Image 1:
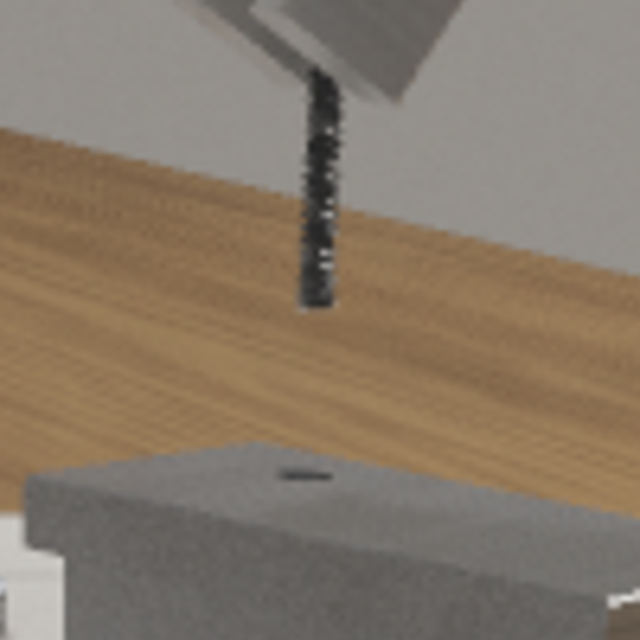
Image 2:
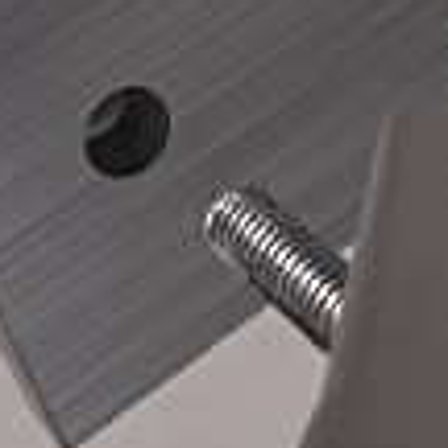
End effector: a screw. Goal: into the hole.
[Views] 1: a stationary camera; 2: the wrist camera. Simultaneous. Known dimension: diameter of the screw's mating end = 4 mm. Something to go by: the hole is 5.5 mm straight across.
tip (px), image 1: [315, 308]
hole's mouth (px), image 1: [304, 475]
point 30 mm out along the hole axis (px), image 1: [320, 154]
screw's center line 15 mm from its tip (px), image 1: [323, 144]
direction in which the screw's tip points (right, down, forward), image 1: [-0.07, 0.94, 0.32]
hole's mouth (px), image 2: [127, 132]
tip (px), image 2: [236, 217]
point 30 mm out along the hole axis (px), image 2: [356, 337]
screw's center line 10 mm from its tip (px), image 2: [319, 291]
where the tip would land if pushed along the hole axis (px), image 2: [128, 121]
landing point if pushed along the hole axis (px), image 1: [306, 476]
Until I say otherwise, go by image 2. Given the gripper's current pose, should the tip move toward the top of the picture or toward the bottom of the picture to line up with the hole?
down
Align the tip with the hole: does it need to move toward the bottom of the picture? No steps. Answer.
yes
